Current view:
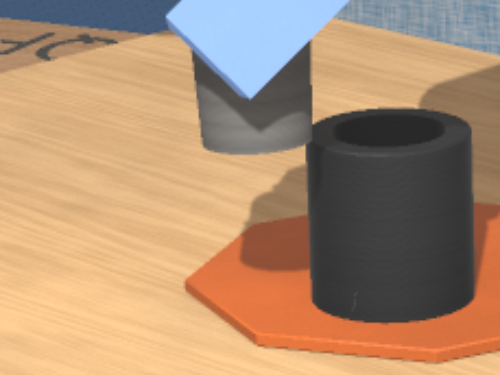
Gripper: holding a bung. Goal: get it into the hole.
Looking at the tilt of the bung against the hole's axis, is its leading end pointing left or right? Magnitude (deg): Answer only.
2 degrees right
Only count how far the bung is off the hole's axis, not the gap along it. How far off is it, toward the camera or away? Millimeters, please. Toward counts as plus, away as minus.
+24.7 mm
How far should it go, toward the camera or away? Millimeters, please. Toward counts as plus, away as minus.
-24.7 mm
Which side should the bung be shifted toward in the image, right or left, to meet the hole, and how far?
Right, 28.0 mm
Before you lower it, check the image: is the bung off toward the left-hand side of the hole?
Yes
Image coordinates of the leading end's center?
(257, 141)
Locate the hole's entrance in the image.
(388, 130)
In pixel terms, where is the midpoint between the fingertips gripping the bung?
(233, 31)
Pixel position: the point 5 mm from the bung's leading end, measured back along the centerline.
(256, 118)
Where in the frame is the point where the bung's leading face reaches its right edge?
(312, 137)
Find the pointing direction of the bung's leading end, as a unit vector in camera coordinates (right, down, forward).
[0.05, 0.97, 0.22]
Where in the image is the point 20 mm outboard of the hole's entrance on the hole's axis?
(386, 41)
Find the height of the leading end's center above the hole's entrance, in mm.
6.0
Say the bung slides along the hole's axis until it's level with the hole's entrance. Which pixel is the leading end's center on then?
(258, 168)
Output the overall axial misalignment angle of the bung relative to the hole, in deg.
3
